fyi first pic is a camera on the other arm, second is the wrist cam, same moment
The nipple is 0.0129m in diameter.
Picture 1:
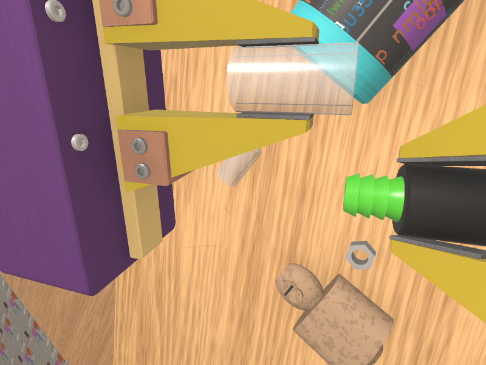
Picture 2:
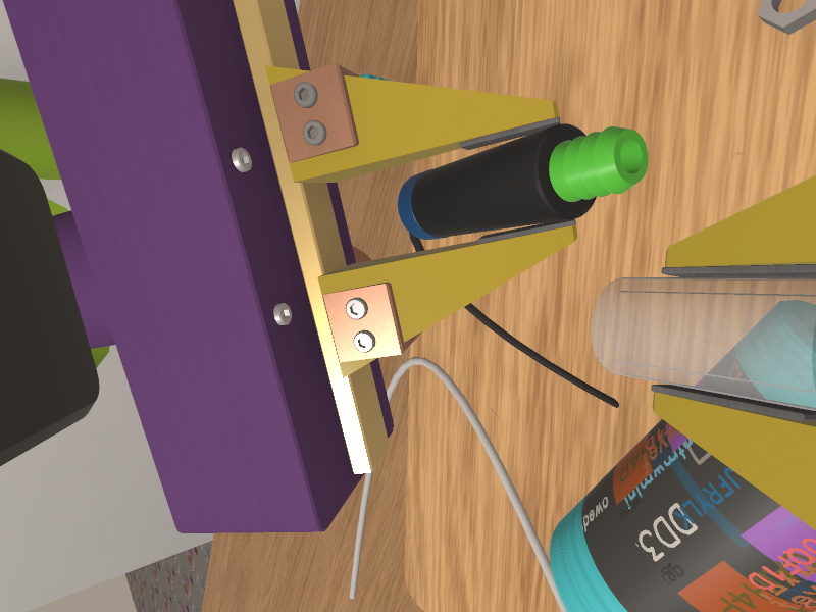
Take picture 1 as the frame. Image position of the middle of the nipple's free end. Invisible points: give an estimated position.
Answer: [344, 193]
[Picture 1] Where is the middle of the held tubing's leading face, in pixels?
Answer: [355, 80]
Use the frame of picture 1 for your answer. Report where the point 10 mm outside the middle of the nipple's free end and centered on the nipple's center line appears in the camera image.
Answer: [310, 190]
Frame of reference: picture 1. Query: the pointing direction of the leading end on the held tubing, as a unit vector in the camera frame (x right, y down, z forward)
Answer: [0.95, 0.10, -0.30]
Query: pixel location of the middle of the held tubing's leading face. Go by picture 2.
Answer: [621, 326]
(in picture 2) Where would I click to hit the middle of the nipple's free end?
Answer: [631, 156]
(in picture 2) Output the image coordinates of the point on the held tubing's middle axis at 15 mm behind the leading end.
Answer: [702, 333]
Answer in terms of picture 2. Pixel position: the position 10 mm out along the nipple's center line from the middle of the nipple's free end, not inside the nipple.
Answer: [683, 143]
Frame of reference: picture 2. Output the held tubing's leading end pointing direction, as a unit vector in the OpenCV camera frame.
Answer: [-0.52, -0.05, 0.85]
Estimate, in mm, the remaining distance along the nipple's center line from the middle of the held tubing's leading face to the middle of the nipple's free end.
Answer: 0 mm
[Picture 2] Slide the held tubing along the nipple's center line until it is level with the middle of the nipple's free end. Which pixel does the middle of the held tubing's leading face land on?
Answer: [619, 325]
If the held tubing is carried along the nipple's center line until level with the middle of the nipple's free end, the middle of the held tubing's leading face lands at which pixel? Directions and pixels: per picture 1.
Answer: [357, 80]
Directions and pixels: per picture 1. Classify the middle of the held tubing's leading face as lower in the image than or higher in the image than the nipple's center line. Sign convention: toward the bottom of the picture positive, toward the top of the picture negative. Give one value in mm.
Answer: -32
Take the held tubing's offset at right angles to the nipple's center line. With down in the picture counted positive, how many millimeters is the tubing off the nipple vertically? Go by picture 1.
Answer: -32 mm
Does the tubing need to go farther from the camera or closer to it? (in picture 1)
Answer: Farther from the camera, by 5 mm.
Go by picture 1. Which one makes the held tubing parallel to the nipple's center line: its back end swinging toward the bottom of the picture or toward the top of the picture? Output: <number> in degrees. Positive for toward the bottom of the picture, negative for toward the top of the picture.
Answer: 0
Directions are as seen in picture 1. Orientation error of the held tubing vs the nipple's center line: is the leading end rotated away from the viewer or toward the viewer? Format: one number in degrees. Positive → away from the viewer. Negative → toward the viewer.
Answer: -1
